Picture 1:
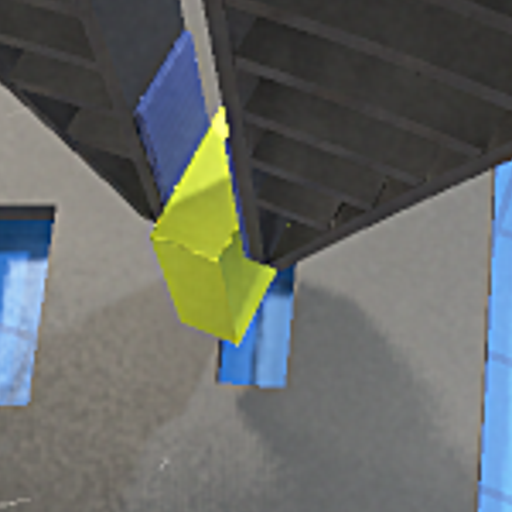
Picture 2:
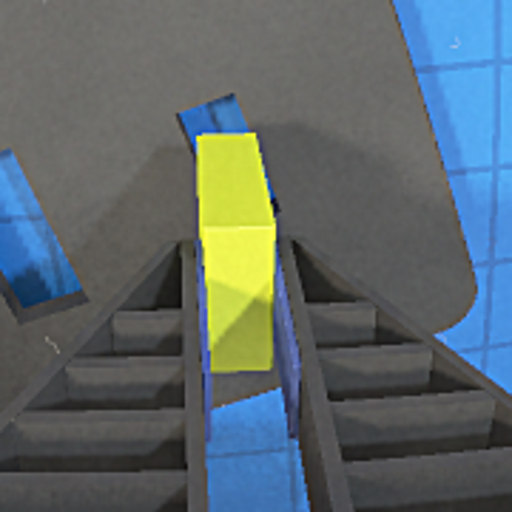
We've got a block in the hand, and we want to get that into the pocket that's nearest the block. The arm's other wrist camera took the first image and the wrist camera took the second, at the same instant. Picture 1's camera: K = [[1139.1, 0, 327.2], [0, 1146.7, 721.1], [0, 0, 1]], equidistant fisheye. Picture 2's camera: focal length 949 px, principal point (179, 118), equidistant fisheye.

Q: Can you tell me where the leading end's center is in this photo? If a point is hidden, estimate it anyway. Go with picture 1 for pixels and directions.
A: (244, 265)
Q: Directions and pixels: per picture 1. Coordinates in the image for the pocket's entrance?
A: (257, 309)
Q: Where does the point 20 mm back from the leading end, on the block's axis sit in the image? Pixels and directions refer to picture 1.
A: (231, 189)
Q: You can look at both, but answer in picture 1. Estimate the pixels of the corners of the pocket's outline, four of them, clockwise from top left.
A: (230, 236), (298, 240), (284, 387), (214, 383)
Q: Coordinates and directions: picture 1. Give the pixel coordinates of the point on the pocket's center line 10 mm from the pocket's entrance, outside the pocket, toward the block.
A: (252, 280)
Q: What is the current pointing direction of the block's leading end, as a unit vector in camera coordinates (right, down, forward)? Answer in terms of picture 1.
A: [0.00, 0.00, 1.00]
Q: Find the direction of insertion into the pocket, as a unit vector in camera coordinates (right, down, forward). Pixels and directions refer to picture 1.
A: [0.00, 0.00, 1.00]
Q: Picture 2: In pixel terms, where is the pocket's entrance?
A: (229, 164)
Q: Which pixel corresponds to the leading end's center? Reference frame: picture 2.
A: (226, 199)
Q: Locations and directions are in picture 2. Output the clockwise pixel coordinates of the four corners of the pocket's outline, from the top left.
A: (174, 114), (233, 92), (281, 211), (225, 231)
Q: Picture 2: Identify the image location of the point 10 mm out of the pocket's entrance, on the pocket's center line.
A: (234, 196)
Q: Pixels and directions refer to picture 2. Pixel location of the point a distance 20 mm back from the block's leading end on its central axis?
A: (236, 280)
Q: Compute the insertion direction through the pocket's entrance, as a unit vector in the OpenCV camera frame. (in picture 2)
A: [-0.01, -0.38, 0.93]
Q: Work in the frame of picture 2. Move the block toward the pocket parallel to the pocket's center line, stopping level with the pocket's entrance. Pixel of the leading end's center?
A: (221, 160)
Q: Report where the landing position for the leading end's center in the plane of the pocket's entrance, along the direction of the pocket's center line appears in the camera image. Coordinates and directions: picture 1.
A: (251, 302)
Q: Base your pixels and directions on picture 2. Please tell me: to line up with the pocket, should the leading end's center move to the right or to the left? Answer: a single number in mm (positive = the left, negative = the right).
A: -1
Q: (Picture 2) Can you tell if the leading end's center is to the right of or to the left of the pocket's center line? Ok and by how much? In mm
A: left, 1 mm
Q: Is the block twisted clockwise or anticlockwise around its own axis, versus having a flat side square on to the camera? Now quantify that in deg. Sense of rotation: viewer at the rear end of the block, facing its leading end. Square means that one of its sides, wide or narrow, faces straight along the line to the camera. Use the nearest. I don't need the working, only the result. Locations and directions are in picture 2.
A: clockwise, 5.8°
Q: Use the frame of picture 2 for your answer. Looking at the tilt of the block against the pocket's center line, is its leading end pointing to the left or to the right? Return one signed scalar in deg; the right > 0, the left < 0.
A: 0.0
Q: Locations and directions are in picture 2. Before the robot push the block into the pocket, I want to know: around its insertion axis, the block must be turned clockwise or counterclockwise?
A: Counterclockwise
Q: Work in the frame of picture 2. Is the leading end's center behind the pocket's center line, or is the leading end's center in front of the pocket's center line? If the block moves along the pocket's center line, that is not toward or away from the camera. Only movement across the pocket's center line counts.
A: in front
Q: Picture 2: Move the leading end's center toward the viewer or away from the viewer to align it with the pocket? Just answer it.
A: away
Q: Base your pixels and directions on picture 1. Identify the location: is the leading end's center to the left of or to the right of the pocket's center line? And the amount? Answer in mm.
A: left, 1 mm
